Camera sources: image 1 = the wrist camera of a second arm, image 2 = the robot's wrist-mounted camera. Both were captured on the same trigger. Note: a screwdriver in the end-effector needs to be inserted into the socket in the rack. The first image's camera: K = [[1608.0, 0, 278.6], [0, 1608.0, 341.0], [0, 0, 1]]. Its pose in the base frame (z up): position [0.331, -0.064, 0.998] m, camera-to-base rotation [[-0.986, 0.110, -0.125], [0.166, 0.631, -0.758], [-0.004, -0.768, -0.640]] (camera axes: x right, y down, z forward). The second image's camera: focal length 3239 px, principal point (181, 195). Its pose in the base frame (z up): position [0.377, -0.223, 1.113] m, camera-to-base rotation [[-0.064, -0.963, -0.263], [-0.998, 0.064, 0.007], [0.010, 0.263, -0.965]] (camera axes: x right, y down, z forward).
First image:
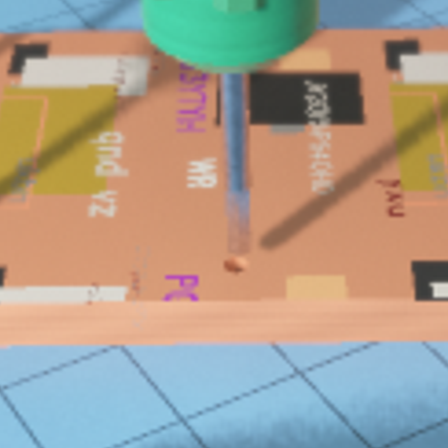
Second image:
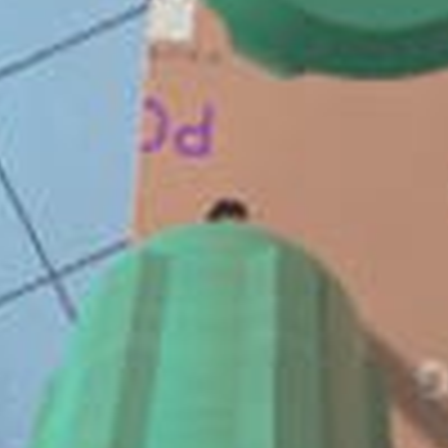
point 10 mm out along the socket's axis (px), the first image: (234, 199)
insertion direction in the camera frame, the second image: [-0.01, -0.26, 0.96]

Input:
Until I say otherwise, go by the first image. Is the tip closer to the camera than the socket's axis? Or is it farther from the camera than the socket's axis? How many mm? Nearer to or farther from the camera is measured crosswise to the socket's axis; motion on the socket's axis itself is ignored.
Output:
0.0 mm

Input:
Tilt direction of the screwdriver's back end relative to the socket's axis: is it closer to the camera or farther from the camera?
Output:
closer

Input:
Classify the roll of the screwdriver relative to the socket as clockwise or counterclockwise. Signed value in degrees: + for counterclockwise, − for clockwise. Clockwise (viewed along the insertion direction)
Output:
0.0
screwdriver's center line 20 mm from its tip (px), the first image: (234, 115)
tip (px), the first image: (239, 248)
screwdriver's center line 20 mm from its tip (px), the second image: (222, 310)
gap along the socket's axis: 2.5 mm
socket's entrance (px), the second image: (228, 219)

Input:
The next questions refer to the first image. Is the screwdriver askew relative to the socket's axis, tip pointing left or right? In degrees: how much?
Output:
0.6 degrees right
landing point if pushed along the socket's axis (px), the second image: (227, 226)
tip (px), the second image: (228, 235)
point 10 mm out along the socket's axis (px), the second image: (231, 256)
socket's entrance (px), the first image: (236, 264)
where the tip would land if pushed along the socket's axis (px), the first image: (240, 265)
